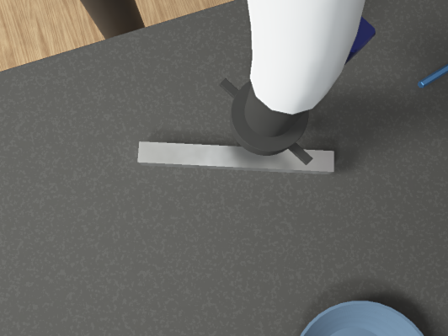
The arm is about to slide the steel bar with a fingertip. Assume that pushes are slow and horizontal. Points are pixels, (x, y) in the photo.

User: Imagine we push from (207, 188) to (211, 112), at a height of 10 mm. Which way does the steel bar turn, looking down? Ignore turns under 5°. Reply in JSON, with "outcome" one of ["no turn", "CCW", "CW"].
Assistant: {"outcome": "CW"}
